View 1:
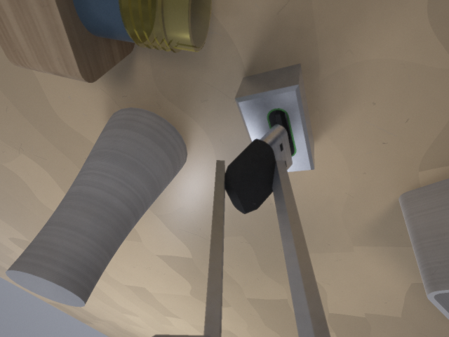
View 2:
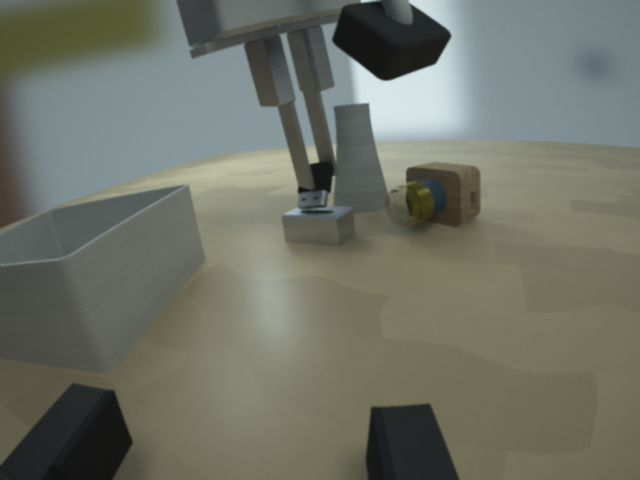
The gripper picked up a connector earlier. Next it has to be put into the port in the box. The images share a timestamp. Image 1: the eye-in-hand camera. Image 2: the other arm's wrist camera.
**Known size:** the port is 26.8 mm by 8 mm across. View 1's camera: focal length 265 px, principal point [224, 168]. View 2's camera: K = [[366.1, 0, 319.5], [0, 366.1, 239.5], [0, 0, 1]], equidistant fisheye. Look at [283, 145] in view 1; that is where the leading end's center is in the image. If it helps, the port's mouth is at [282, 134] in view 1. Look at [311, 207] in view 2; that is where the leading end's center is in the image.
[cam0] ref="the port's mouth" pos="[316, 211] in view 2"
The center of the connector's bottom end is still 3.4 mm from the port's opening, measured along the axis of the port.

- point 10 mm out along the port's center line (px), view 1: [280, 148]
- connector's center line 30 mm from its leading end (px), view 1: [241, 190]
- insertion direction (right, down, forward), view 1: [0.23, -0.69, 0.69]
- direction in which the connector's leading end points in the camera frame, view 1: [0.68, -0.67, 0.31]
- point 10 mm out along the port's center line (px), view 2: [315, 198]
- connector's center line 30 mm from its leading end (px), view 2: [316, 170]
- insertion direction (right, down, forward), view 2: [0.12, 0.93, 0.34]
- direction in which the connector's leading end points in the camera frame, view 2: [-0.12, 0.97, -0.19]
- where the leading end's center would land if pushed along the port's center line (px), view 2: [312, 211]
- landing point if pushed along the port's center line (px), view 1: [284, 141]
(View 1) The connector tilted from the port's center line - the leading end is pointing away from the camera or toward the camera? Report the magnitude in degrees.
toward, 15°
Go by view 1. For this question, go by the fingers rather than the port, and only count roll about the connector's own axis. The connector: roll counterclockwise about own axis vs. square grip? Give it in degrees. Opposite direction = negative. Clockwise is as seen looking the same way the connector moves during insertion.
22
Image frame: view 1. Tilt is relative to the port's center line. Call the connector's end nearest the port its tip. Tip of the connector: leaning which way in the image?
Right
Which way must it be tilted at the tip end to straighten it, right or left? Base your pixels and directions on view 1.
left
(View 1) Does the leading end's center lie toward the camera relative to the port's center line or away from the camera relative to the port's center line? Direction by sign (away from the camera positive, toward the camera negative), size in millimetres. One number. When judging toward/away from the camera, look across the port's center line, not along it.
4
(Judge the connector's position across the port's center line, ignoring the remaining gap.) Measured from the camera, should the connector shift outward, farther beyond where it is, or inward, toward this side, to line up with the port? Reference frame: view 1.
Inward
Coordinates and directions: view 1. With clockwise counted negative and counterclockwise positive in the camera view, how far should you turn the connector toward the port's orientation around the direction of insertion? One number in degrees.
+6°
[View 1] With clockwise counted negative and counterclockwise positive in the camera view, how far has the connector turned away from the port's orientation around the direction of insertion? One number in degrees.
-6°
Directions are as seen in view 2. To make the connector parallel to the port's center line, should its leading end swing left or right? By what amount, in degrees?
right, 14°
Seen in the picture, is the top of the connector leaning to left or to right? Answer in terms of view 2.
right
